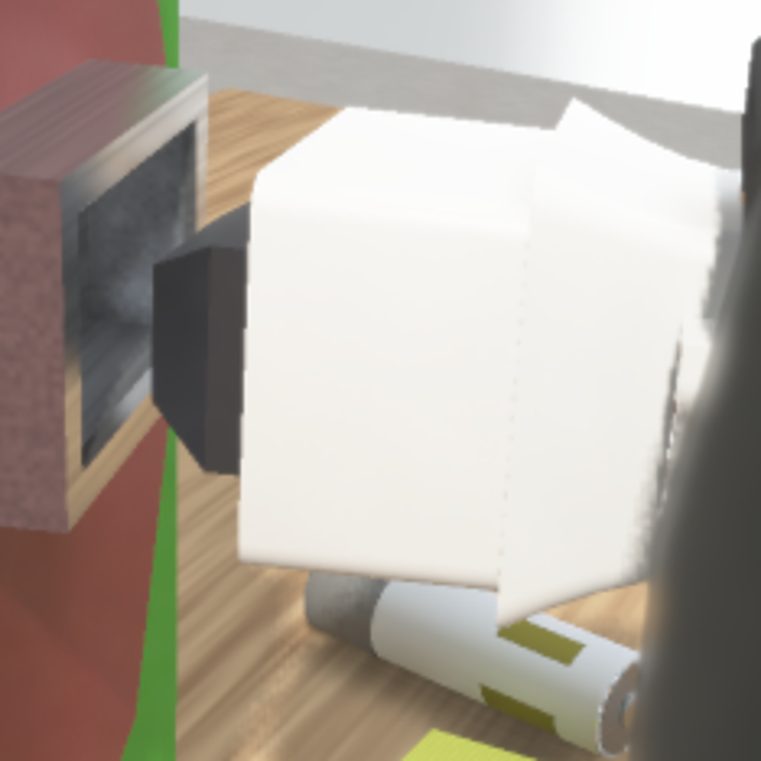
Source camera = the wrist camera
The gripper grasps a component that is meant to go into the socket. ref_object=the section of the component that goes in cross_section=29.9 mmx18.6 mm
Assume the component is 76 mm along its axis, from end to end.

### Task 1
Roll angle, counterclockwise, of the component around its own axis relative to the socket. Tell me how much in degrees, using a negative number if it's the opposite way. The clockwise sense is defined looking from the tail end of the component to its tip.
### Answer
-4

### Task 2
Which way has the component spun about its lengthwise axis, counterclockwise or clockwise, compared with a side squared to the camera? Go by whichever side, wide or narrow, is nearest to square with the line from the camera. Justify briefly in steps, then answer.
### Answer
Across its tip, its midline runs from (182, 368) to (185, 241)
Square to the camera, that would run from (177, 371) to (190, 239)
So it's rolled about 16° counterclockwise
Answer: Counterclockwise

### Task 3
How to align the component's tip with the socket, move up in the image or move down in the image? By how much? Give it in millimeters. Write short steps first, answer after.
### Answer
Tip at (183, 305), socket at (143, 282)
Gap along the axis ≈ 4.2 mm
Pushed straight in, it lands at (135, 300)
Its miss has a component of 18.3 px down in the image
Scale that way ≈ 11.57 px/mm
Offset = 18.3 / 11.57 = 1.6 mm
Answer: Up, 1.6 mm

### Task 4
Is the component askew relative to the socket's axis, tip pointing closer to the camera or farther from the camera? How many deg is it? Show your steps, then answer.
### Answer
If it were straight, the component would be seen about 75° from end-on
It's seen about 75° from end-on
Its tail end leans 75 - 75 = 0°
Answer: 0°

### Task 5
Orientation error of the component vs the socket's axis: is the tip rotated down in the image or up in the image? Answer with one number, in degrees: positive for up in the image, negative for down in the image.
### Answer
0

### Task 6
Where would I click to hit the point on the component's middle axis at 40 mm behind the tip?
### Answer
(646, 356)

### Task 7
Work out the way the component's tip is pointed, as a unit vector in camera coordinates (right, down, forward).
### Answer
[-0.99, -0.11, -0.03]

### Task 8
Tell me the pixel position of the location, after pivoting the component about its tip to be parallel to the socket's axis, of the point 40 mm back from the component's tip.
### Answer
(646, 356)
